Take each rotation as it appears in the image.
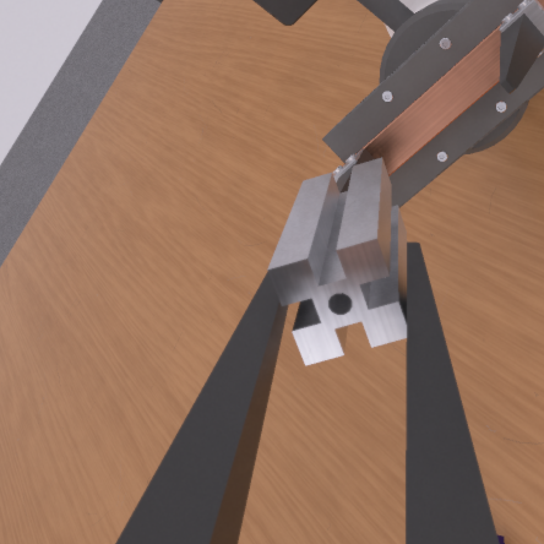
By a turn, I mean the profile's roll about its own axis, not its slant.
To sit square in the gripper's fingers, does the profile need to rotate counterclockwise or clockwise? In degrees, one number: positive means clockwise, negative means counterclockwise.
16.8

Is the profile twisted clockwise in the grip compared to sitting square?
no
